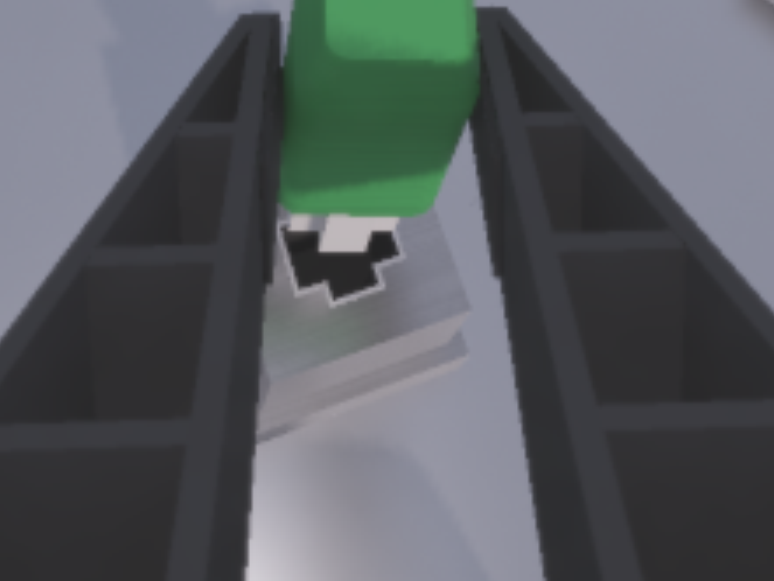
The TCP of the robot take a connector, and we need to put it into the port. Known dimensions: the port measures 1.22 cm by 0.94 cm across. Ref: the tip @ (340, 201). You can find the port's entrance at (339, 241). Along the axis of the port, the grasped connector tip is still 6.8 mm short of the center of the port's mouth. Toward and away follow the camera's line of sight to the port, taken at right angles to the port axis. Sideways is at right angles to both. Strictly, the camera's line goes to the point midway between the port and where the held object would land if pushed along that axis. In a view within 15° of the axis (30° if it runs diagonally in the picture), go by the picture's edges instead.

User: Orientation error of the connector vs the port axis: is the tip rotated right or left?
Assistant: right

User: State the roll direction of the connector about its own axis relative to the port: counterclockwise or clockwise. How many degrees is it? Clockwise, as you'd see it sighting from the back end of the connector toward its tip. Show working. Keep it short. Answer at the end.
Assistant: Across its tip, its midline runs from (289, 201) to (392, 202)
Matched to the port, that would run from (291, 217) to (388, 185)
So it's rolled about 18° clockwise
=> 18 degrees clockwise

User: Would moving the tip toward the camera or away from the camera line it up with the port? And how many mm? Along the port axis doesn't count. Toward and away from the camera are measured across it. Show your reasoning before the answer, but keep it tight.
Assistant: Tip at (340, 201), port at (339, 241)
Gap along the axis ≈ 6.8 mm
Pushed straight in, it lands at (334, 219)
Its miss has a component of 17.8 px away from the camera
Scale that way ≈ 8.96 px/mm
Offset = 17.8 / 8.96 = 2.0 mm
=> 2.0 mm toward

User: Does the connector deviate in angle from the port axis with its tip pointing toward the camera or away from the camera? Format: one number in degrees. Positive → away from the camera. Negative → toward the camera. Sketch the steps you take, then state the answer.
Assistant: If it were straight, the connector would be seen about 18° from end-on
It's seen about 20° from end-on
Its back end leans 20 - 18 = 2° away from the camera, so its tip points toward the camera
=> -2

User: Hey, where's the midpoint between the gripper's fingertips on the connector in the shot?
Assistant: (374, 61)

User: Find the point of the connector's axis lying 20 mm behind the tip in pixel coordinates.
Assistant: (359, 132)
